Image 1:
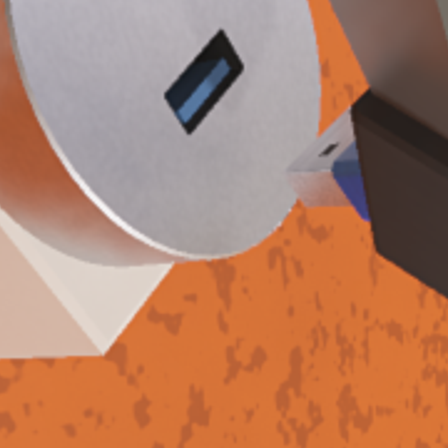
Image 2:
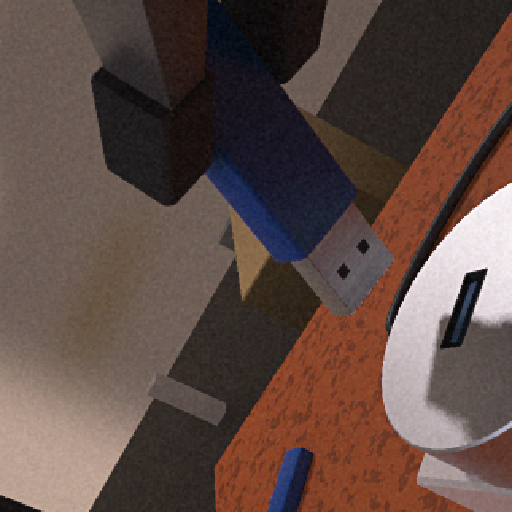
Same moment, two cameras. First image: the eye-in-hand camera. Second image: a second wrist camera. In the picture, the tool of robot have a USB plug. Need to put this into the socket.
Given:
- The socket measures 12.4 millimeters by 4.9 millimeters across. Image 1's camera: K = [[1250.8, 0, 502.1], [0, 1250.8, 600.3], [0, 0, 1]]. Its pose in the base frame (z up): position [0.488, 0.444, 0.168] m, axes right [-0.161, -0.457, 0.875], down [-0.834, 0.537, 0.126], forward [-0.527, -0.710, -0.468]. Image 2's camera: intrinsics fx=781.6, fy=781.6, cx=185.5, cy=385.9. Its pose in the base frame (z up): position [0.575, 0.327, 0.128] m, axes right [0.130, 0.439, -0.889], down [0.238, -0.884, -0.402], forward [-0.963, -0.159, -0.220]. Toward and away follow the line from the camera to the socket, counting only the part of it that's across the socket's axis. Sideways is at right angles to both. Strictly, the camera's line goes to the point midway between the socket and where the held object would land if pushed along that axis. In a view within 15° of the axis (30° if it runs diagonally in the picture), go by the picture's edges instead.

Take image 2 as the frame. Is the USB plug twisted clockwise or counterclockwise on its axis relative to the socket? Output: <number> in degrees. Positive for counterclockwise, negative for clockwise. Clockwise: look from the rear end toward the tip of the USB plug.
0
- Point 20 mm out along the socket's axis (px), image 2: (352, 244)
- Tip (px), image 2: (364, 288)
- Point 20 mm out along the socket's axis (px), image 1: (355, 52)
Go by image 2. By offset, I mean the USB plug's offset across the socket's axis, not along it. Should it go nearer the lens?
Yes
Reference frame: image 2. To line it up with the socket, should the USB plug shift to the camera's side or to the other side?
the camera's side
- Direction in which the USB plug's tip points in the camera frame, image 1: [-0.62, -0.23, 0.75]
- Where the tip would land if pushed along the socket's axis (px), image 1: (256, 165)
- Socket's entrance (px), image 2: (463, 308)
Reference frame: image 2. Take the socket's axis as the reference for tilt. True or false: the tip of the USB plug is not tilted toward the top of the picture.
True
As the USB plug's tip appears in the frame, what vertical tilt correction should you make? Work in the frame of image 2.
Tip tilted up
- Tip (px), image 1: (330, 154)
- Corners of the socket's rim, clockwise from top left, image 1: (221, 26), (245, 68), (188, 137), (162, 95)
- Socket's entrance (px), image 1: (205, 81)
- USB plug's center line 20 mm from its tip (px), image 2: (286, 187)
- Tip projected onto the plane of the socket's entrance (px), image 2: (419, 318)
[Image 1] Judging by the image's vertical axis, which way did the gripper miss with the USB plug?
Down
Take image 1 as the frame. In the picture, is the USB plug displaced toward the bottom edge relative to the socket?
Yes
